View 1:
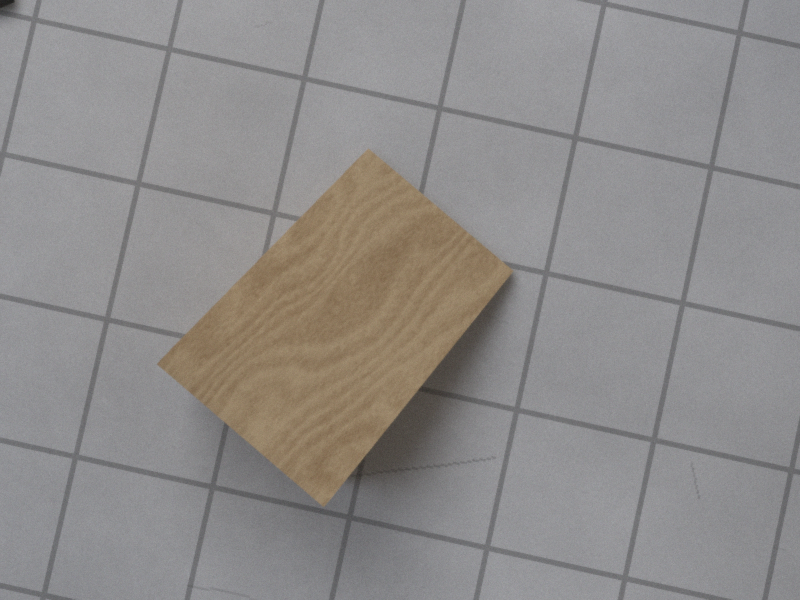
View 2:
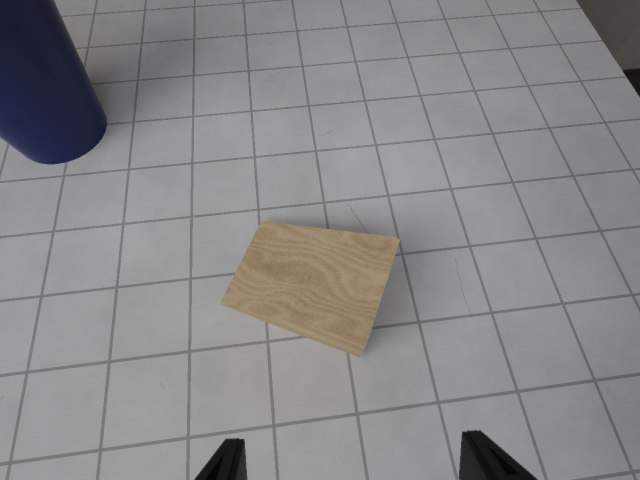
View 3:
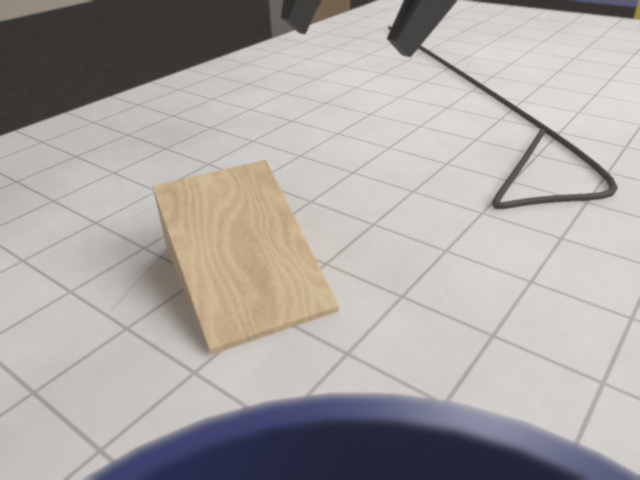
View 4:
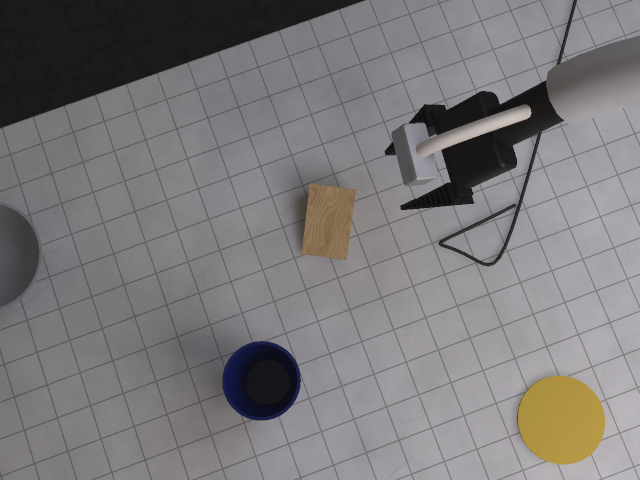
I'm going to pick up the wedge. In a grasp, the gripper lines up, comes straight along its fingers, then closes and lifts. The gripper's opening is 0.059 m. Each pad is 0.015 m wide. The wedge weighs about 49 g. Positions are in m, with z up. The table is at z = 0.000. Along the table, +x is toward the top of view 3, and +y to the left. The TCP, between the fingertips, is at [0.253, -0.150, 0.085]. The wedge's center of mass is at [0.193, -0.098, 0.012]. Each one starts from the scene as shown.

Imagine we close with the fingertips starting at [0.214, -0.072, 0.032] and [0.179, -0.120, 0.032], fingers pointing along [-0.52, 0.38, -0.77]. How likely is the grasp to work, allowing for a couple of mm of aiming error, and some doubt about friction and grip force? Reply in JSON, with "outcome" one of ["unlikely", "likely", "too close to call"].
{"outcome": "unlikely"}

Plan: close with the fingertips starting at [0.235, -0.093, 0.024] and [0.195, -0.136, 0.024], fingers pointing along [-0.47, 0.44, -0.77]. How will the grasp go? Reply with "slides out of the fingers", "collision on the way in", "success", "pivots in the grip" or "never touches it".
slides out of the fingers

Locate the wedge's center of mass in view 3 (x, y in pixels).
[234, 242]

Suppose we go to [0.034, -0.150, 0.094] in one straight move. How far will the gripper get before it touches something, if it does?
About 0.209 m

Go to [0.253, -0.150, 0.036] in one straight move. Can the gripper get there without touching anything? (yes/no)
yes

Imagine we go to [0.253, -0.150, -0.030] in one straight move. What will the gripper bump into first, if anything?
The table

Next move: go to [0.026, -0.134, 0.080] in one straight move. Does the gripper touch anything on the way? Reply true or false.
true
